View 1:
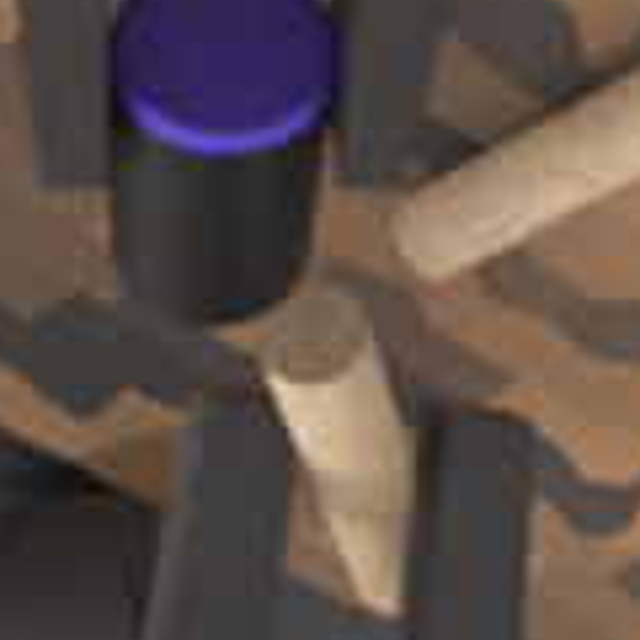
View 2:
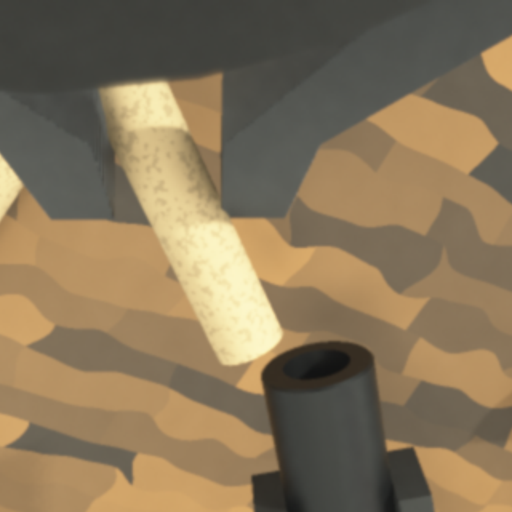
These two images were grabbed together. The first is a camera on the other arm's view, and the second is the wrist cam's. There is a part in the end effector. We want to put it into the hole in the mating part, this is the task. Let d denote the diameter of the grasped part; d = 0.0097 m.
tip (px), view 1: (311, 333)
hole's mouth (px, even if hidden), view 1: (210, 239)
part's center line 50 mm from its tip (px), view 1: (389, 539)
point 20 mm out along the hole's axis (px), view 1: (202, 342)
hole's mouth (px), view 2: (316, 364)
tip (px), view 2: (250, 345)
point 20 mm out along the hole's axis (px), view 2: (294, 234)
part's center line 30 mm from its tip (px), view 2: (156, 150)
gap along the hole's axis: 7 mm
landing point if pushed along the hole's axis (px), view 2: (259, 390)
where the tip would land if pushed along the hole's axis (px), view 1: (317, 296)

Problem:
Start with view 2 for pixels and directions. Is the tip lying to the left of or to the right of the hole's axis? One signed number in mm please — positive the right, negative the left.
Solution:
-9

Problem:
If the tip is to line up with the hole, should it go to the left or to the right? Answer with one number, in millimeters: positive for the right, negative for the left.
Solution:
9

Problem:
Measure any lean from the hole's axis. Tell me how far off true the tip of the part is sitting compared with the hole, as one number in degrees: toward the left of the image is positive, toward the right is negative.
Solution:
-13°

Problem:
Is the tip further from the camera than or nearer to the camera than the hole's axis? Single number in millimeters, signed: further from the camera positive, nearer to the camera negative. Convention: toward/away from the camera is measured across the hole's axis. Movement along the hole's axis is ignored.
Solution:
-5

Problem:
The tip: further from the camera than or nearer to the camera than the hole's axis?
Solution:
nearer

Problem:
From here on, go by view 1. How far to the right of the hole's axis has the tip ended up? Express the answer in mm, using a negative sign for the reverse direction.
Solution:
9
